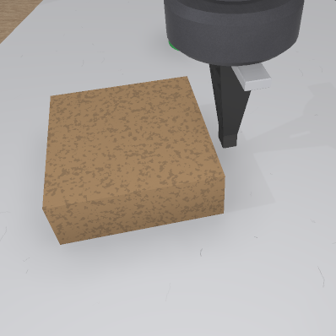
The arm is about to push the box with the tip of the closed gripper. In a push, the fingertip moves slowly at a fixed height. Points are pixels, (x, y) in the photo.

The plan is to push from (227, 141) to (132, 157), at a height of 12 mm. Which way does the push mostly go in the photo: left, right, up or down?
left

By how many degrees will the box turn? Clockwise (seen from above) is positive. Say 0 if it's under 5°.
0
